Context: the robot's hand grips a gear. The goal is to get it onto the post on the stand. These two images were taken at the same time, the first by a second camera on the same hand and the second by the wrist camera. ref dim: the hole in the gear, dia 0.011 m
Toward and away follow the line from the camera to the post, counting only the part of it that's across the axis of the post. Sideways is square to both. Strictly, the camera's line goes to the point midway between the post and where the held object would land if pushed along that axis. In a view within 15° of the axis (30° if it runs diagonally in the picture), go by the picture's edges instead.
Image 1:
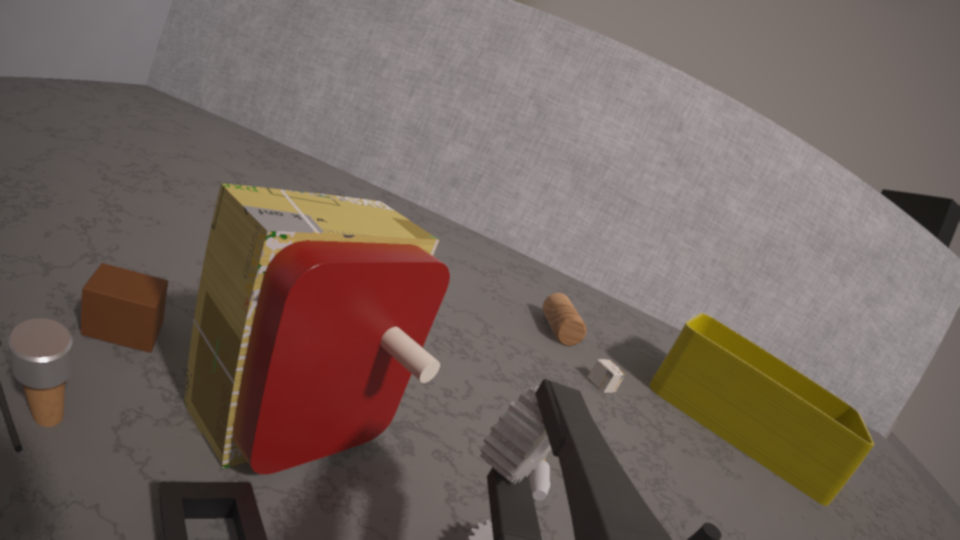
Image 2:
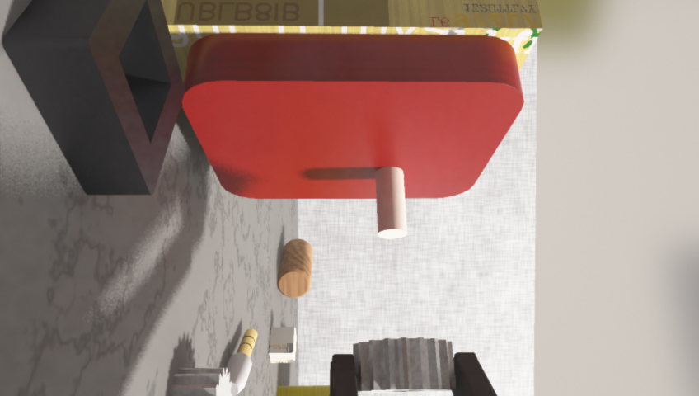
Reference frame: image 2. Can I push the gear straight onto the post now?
Not yet. Move the gear 1 mm to the left and 5 mm toward the viewer. Then guide it straight on.
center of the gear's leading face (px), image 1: (511, 423)
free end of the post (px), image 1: (430, 371)
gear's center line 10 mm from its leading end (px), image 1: (536, 442)
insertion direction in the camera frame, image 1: [-0.73, -0.48, 0.49]
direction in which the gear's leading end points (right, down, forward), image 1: [-0.73, -0.48, 0.49]
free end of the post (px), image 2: (392, 234)
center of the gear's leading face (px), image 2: (401, 344)
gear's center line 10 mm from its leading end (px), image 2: (403, 380)
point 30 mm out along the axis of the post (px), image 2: (397, 334)
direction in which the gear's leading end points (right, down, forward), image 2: [-0.02, -0.92, 0.39]
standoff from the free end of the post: 32 mm
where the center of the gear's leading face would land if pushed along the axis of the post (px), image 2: (396, 238)
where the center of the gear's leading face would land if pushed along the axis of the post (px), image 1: (440, 365)
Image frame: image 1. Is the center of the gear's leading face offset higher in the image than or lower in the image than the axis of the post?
higher
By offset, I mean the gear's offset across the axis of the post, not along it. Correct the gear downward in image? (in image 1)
Yes
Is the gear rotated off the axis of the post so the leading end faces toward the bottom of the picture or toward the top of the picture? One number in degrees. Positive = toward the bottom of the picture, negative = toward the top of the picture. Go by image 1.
0
